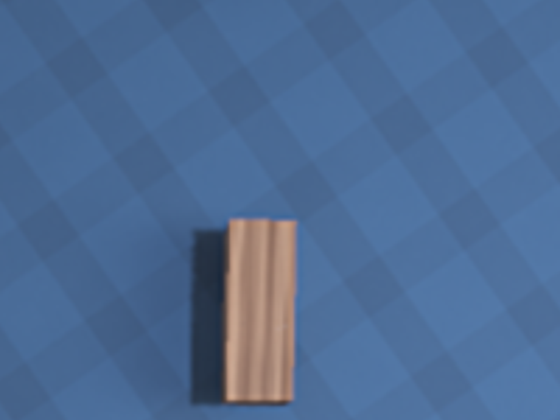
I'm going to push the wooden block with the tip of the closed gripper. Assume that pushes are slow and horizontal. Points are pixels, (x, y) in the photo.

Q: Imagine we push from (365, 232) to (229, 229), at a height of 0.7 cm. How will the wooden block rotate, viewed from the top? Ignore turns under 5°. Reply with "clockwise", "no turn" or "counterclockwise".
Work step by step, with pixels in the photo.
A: In the photo, it goes mostly left.
The center of mass is at (257, 315).
The push's line passes above the center of mass.
Pushing left, above the center of mass, turns it counterclockwise.
Answer: counterclockwise
